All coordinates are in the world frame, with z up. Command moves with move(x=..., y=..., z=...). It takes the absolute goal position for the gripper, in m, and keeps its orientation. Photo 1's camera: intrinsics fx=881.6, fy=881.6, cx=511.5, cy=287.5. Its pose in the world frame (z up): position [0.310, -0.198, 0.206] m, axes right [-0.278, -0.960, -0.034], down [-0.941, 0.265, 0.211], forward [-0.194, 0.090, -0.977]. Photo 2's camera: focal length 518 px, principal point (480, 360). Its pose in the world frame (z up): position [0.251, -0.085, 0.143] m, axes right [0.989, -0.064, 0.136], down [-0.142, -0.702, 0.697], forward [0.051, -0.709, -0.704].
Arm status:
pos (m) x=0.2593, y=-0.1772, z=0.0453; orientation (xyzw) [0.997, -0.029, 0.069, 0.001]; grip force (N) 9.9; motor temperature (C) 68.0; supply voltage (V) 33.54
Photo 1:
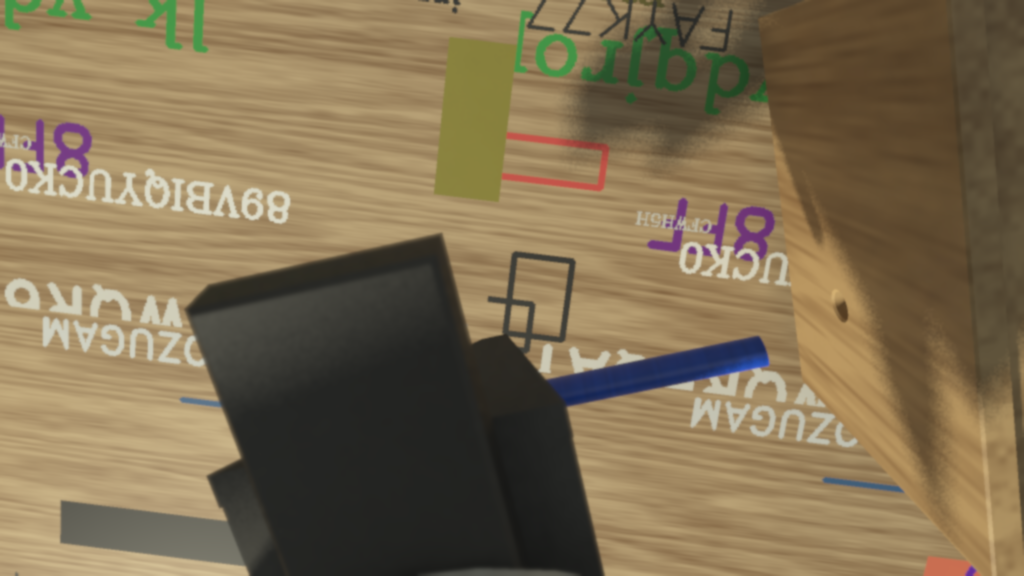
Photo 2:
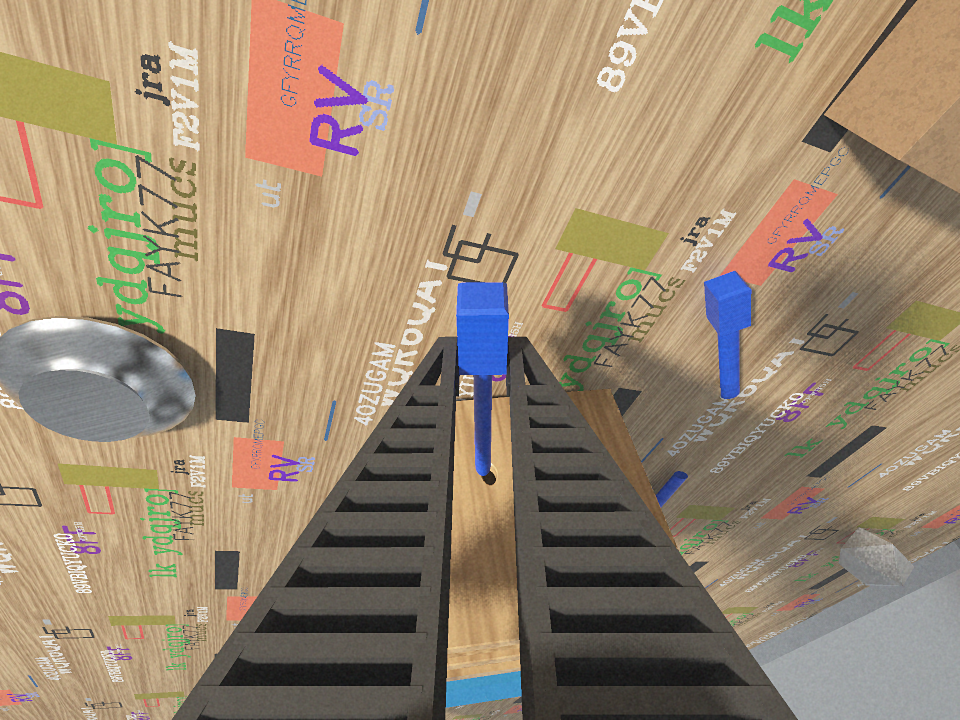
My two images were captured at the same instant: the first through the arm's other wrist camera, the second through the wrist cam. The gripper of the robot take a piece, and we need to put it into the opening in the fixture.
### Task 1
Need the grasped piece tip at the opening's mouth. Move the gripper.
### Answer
move(x=0.2615, y=-0.1939, z=0.0384)

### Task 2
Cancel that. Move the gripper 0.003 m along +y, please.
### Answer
move(x=0.2593, y=-0.1742, z=0.0453)
